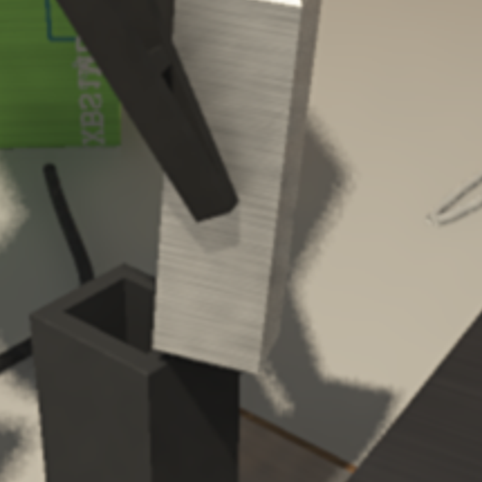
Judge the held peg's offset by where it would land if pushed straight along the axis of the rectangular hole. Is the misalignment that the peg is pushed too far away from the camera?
No

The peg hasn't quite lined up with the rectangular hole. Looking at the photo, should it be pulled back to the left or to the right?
It should be pulled back to the left.

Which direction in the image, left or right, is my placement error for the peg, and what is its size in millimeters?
Right, 15.6 mm

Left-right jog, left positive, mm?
15.6 mm

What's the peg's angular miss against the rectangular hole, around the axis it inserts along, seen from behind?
23 degrees counterclockwise

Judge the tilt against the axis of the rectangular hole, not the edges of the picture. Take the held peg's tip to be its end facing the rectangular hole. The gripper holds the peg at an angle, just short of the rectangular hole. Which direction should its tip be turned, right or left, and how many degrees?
Right, 5 degrees
